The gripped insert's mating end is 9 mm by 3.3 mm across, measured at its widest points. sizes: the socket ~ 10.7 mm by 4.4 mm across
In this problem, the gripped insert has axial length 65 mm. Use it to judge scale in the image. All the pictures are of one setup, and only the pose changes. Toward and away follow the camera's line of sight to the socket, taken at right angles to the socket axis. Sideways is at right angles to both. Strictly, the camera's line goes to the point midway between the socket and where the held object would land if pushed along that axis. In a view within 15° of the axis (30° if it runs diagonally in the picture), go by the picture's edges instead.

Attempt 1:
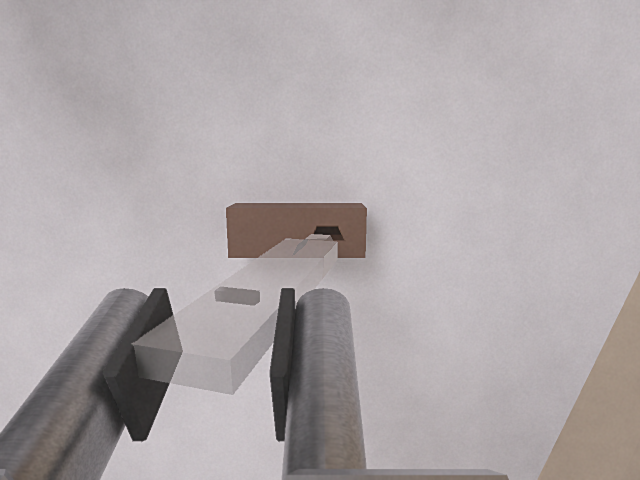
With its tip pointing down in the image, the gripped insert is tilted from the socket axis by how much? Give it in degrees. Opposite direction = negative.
-3
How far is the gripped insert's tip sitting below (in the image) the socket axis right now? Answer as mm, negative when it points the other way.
0.0
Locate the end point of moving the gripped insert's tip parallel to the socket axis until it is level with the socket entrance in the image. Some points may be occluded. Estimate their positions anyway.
x=320, y=233
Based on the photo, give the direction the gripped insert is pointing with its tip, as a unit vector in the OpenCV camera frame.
[0.27, -0.25, 0.93]
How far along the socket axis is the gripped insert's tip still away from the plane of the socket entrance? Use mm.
Can't tell exactly when looking along the axis: roughly 2 to 15 mm. A side view would help.

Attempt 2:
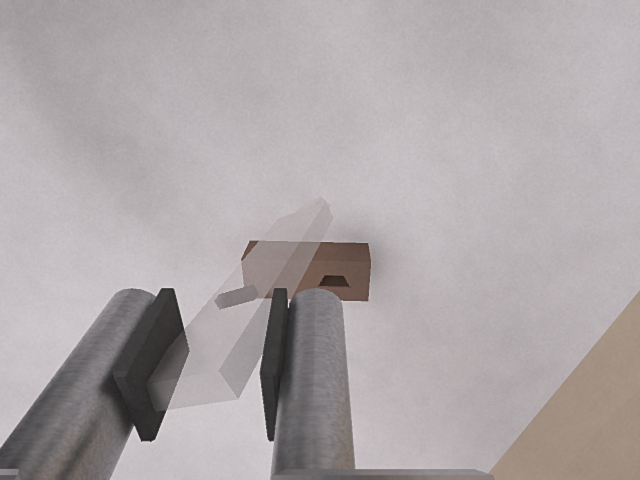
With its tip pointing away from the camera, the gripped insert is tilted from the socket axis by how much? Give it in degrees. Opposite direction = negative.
-1
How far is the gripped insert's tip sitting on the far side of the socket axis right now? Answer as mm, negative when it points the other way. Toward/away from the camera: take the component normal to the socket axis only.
-31.7
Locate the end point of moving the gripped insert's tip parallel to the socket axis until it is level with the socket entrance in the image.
x=316, y=191
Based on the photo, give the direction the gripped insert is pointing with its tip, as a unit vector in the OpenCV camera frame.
[0.24, -0.44, 0.86]
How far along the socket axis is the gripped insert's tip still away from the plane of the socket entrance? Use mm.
11.3 mm

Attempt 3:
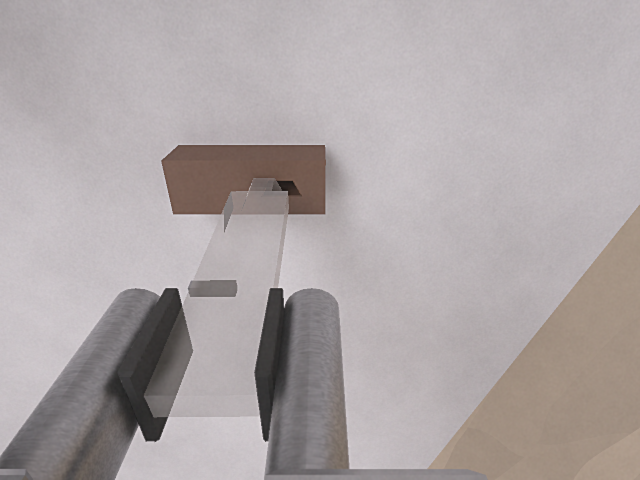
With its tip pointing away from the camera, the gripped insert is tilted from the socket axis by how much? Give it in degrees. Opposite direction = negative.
-3
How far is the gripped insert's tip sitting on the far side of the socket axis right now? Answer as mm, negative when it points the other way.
-0.3
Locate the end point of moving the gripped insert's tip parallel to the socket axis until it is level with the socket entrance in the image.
x=264, y=182
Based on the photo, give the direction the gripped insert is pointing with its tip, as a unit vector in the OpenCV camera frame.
[0.00, -0.56, 0.83]
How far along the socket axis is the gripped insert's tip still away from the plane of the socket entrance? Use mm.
0.3 mm

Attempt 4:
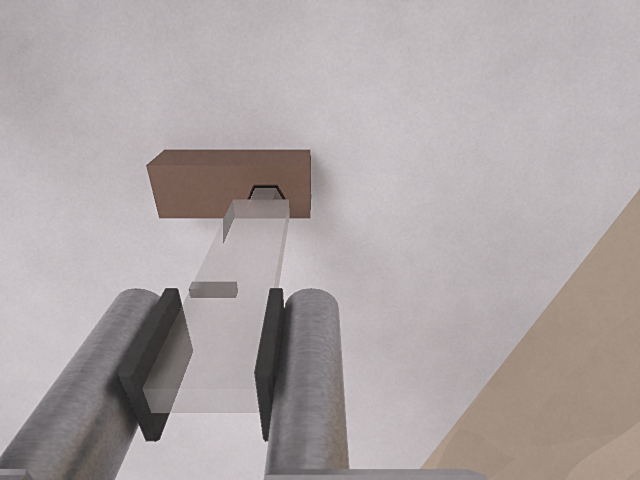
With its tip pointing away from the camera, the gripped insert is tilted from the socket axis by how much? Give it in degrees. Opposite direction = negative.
0
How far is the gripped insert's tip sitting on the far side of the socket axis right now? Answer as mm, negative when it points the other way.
0.0
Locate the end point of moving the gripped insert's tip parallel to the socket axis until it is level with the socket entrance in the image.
x=266, y=193
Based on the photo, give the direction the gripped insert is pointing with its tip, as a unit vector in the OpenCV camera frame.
[0.00, -0.51, 0.86]
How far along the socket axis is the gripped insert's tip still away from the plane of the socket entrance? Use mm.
0.2 mm

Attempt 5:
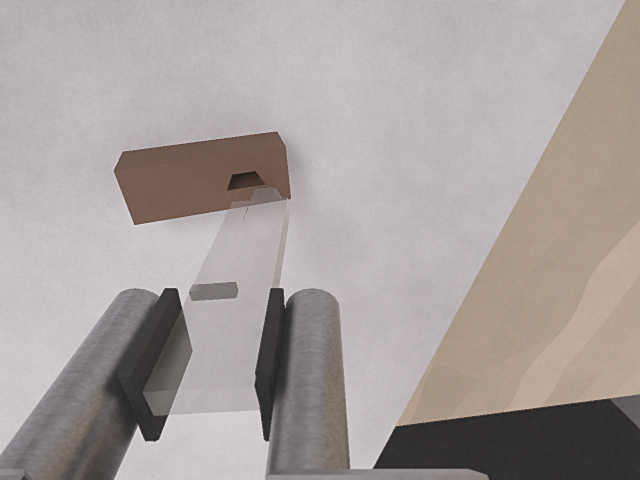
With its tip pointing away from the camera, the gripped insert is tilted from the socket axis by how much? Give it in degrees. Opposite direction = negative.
5
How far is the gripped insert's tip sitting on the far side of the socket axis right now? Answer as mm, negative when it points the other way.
3.8
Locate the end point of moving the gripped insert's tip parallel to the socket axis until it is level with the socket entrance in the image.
x=264, y=188
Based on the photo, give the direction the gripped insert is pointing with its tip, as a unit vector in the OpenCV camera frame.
[0.00, -0.51, 0.86]
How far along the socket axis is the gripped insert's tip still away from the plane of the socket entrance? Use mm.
3.0 mm

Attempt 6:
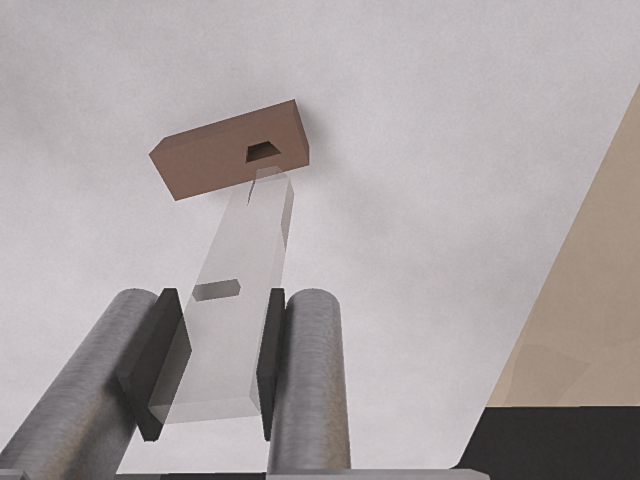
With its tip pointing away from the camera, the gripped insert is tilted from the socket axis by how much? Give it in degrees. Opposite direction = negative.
-3
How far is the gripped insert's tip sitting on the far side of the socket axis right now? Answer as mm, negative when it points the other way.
0.7
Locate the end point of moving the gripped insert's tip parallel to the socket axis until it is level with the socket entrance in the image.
x=272, y=157
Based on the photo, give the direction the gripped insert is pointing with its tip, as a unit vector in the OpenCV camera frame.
[0.02, -0.61, 0.79]
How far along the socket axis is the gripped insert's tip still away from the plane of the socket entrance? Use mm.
10.6 mm

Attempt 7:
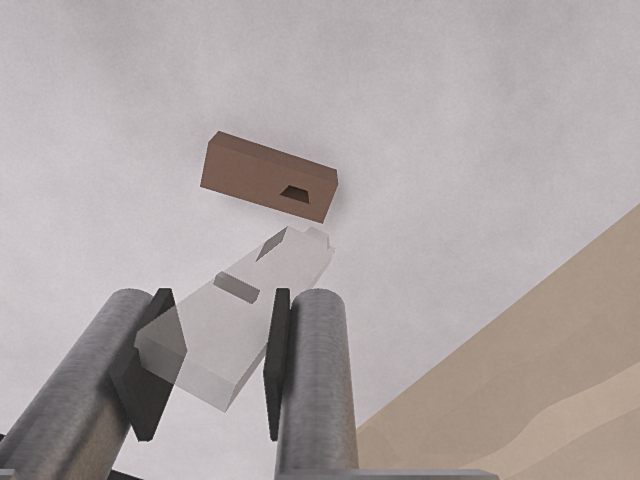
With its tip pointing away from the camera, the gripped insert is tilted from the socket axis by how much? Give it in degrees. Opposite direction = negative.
13
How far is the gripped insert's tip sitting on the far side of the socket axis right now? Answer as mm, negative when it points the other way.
1.7
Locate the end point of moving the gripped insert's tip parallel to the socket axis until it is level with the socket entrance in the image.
x=318, y=200
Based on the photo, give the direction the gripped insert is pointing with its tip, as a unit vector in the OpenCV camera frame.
[0.26, -0.27, 0.93]
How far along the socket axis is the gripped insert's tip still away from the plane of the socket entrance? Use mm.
23.9 mm

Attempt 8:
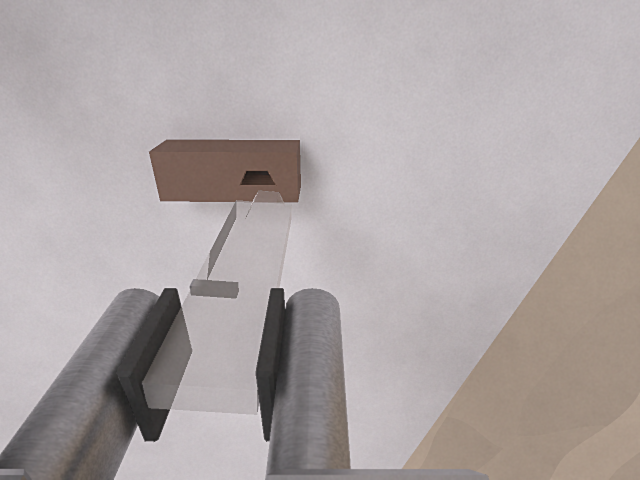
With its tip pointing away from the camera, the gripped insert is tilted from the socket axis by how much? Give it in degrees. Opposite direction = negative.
0
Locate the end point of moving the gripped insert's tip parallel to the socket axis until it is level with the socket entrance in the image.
x=274, y=182
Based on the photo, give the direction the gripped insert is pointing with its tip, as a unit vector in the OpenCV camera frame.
[0.01, -0.49, 0.87]
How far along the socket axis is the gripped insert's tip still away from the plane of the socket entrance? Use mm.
11.2 mm
